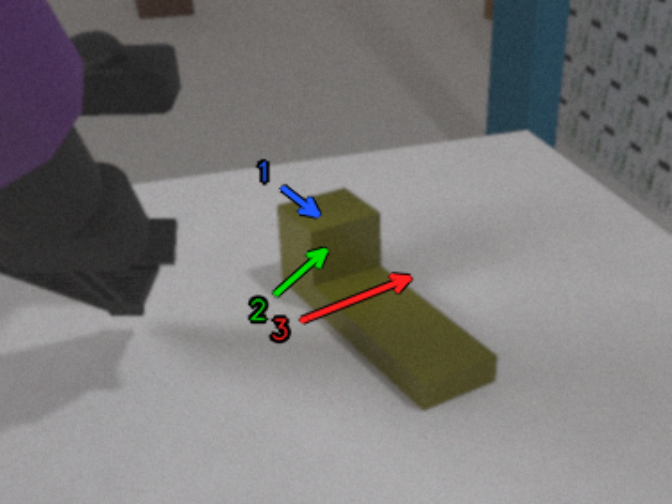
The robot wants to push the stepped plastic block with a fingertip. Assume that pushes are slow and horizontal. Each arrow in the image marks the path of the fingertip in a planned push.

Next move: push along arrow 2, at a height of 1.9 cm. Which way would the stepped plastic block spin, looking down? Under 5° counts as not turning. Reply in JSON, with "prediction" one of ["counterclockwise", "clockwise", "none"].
{"prediction": "clockwise"}
